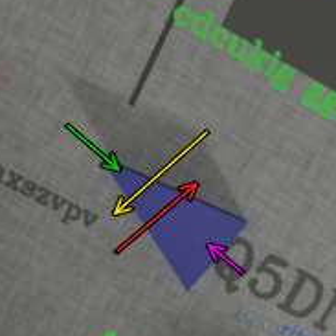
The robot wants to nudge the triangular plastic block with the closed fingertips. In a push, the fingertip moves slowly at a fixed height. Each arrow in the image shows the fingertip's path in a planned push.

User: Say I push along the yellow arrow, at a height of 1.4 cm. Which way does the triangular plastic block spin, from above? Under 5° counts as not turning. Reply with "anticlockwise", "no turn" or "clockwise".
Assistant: anticlockwise
